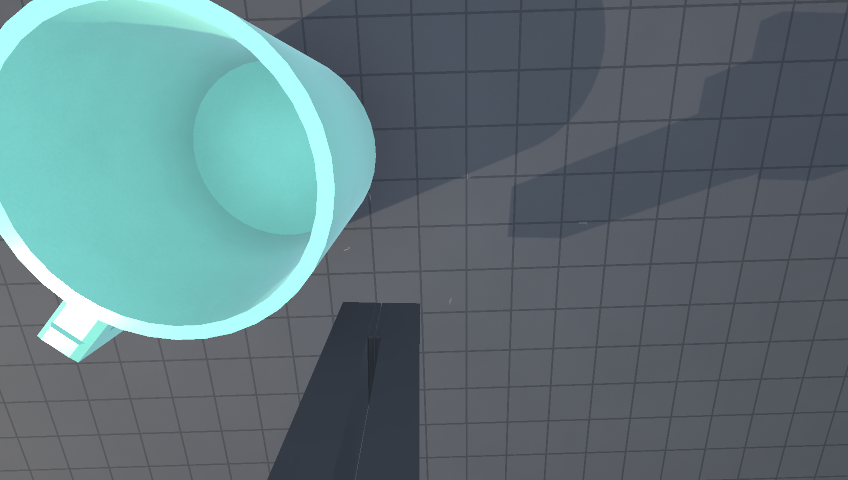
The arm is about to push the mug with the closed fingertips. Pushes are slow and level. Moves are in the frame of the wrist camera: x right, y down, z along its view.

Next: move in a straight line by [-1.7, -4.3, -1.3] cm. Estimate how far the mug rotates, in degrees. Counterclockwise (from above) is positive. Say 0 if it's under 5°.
32
